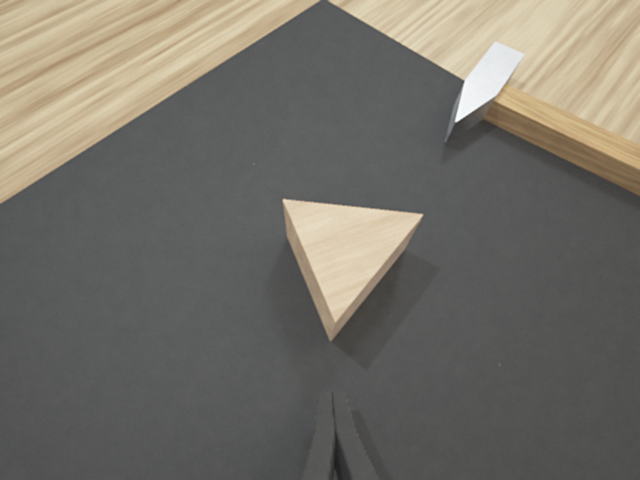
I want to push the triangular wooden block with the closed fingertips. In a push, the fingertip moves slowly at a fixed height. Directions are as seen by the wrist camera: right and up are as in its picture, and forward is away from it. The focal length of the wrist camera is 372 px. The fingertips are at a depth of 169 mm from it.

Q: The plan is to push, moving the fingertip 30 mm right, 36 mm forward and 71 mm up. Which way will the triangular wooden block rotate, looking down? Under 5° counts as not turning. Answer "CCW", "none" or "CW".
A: CCW

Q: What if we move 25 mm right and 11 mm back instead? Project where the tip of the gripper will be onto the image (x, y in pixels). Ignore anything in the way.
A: [390, 421]

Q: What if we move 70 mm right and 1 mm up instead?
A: [486, 408]

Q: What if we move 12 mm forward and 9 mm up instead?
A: [330, 380]

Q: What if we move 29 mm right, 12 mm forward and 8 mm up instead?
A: [390, 381]
